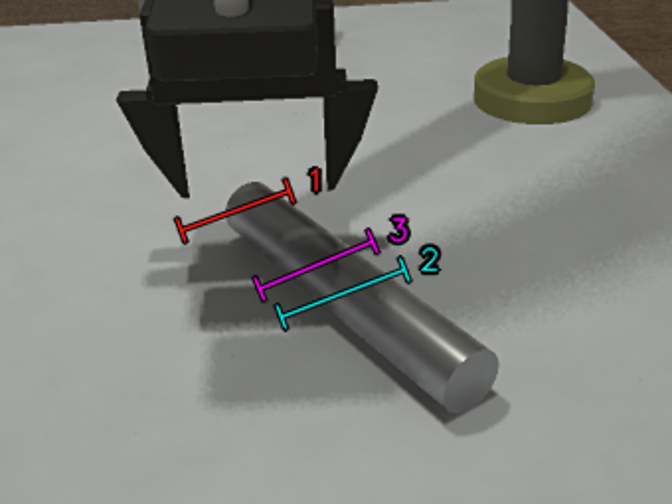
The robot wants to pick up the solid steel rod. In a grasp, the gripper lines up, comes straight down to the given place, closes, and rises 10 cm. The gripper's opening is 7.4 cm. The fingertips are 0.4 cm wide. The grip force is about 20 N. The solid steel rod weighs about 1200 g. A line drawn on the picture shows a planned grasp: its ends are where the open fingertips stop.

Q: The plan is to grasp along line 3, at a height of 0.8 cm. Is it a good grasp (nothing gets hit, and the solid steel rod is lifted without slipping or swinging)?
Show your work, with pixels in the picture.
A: Open fingertips: [259, 288] and [372, 241]
Way in: clear.
The fingers overlap it by 2.4 cm from their tips.
Width at the pads: 3.2 cm
Once gripped, the pads press on it head-on.
Weight: about 1200 g
Center of mass: [344, 282], 3.2 cm horizontally from the middle of where it's gripped
That's more twist than the pads can resist.
Answer: No
